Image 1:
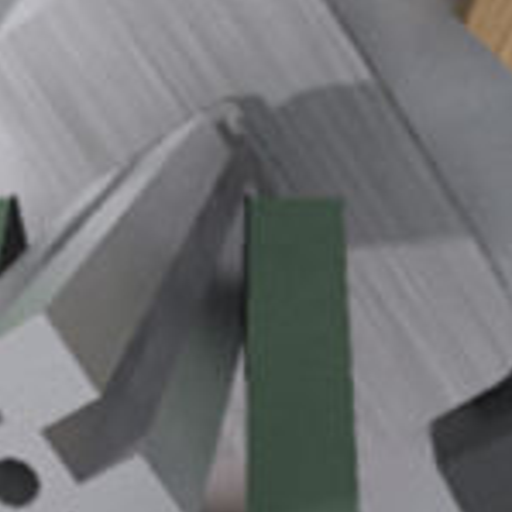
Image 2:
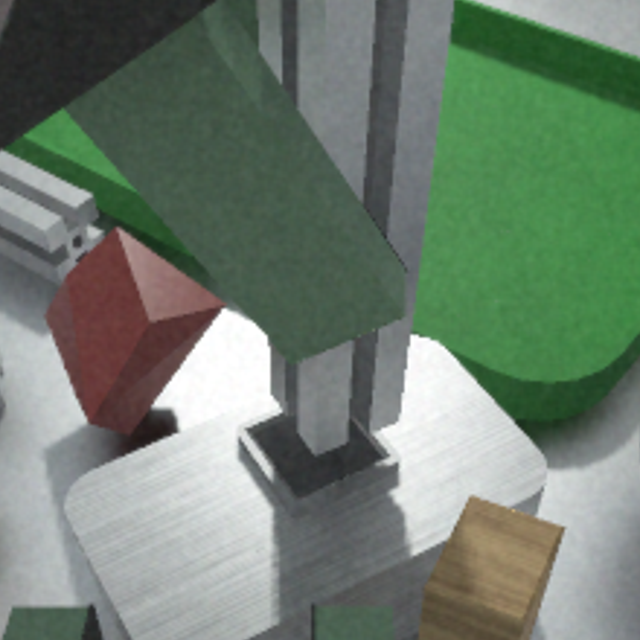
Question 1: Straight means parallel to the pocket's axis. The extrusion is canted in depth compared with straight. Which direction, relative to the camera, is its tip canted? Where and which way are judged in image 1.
Away from the camera
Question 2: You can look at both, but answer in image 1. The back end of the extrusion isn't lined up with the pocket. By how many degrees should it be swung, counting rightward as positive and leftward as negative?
+3°
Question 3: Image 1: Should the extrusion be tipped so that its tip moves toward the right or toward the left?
Its tip should move toward the left.
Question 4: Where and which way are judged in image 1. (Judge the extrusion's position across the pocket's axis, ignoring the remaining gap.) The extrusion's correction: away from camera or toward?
Away from the camera.
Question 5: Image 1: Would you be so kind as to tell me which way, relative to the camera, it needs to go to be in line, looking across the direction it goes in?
Away from the camera
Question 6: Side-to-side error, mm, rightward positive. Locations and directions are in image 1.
-4 mm
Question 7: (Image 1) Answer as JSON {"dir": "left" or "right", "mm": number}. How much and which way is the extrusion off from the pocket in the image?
{"dir": "left", "mm": 4}
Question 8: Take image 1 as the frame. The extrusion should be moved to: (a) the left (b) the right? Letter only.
b
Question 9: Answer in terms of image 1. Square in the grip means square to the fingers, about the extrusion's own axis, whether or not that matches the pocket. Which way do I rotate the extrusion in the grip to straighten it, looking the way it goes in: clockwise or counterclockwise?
clockwise
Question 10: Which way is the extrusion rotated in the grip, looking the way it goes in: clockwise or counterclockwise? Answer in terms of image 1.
counterclockwise
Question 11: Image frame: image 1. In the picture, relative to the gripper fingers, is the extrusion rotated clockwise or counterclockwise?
It's rotated counterclockwise.
